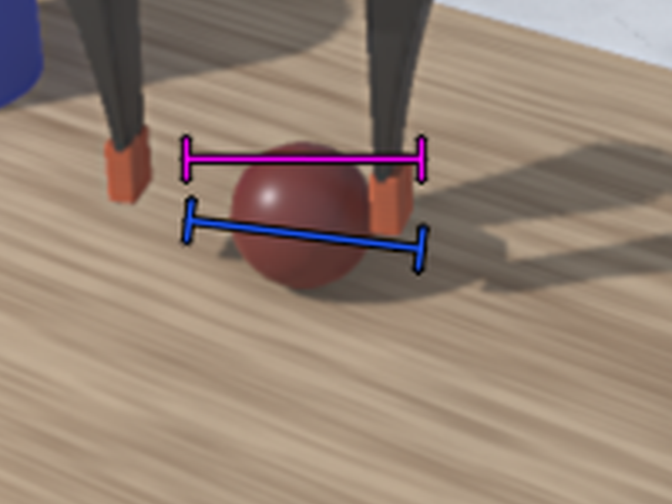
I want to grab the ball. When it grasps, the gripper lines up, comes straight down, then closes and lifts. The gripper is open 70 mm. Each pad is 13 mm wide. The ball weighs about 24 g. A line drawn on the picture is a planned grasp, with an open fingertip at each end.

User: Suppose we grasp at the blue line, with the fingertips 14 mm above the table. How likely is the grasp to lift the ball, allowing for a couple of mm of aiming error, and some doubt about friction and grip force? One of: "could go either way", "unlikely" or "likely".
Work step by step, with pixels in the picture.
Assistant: Open fingertips: [189, 220] and [420, 248]
Way in: clear.
The fingers overlap it by 28 mm from their tips.
Width at the pads: 42 mm
Once gripped, the pads press on it head-on.
Weight: about 24 g
Center of mass: [303, 215], 0 mm horizontally from the middle of where it's gripped
The pads can hold that.
Answer: likely
